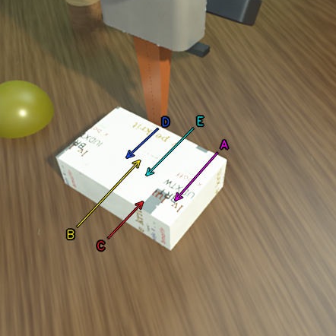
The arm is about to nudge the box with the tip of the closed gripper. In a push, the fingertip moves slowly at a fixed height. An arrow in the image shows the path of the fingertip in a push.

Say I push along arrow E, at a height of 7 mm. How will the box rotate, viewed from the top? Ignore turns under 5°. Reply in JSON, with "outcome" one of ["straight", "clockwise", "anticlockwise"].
{"outcome": "straight"}
